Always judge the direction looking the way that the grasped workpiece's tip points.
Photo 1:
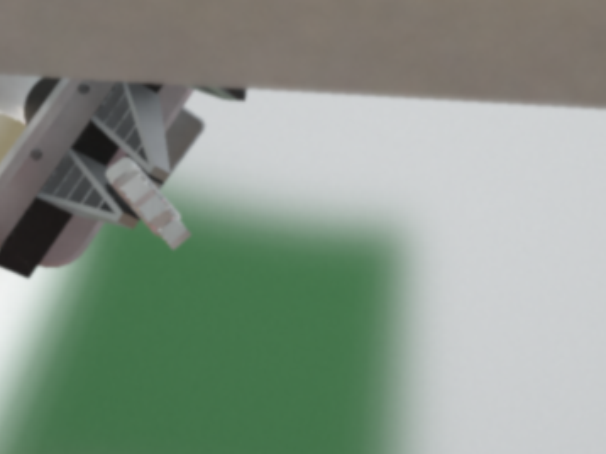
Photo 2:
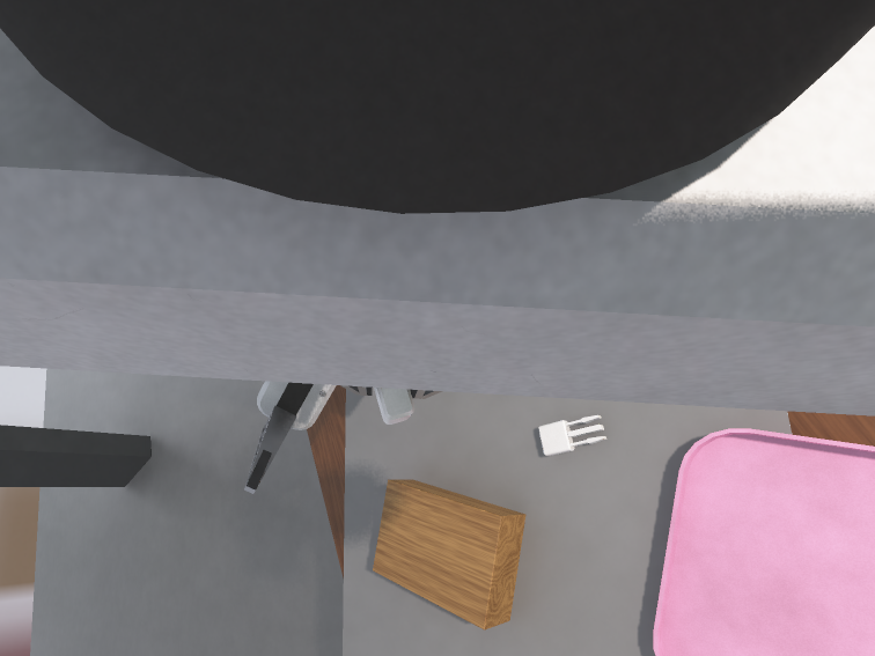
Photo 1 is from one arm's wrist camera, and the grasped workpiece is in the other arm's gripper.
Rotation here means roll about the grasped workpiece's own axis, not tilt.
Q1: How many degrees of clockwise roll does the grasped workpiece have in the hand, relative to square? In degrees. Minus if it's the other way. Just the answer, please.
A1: -20
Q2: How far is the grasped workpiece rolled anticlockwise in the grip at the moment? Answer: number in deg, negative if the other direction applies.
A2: 20
